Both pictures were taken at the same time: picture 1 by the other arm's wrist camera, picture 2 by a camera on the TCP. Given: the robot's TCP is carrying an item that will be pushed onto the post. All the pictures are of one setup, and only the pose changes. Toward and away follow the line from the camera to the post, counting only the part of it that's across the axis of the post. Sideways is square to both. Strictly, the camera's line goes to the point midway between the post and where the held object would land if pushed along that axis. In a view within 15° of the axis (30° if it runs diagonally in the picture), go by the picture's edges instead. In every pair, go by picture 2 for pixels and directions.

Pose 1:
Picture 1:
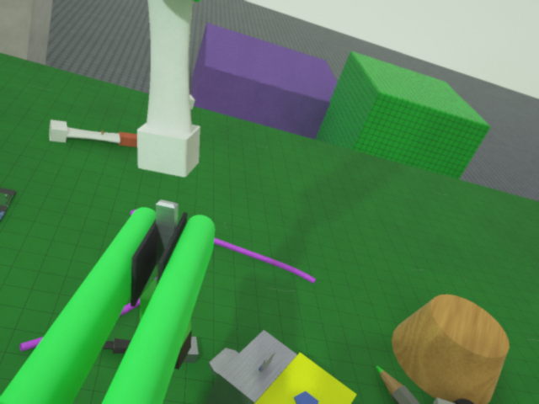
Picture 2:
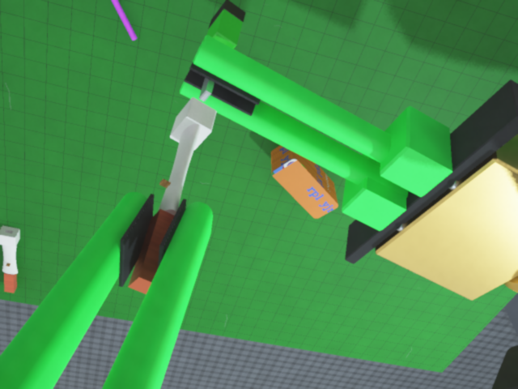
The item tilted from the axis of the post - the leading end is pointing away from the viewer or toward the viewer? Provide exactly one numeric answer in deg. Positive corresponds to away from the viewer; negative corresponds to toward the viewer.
0.0
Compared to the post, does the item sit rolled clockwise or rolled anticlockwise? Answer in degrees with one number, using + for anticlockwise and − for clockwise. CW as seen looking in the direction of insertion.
1.0
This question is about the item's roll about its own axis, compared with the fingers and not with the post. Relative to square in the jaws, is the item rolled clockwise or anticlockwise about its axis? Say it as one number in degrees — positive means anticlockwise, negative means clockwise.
-29.3
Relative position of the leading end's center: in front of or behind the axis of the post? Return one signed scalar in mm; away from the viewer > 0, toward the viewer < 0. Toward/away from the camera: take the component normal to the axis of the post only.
0
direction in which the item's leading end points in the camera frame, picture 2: [0.12, -0.77, 0.63]

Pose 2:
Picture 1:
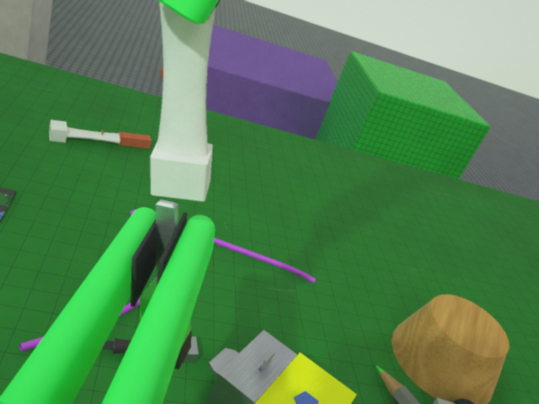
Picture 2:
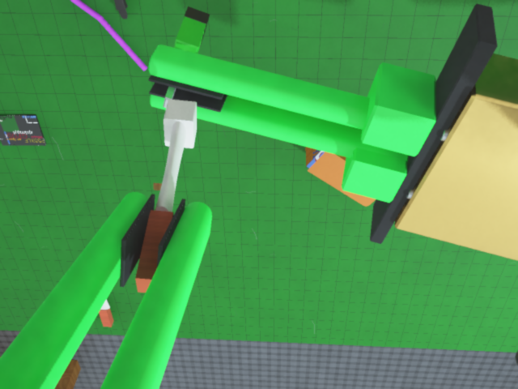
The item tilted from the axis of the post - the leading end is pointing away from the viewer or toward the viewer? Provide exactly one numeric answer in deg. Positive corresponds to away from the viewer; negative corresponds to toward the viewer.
2.8
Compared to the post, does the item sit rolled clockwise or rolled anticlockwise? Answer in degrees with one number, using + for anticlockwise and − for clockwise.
12.7
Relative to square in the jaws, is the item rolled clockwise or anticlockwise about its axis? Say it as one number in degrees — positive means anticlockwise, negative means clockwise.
0.1
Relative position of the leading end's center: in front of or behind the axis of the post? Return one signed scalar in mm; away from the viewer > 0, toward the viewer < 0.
-7
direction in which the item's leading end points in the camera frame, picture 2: [0.03, -0.77, 0.64]
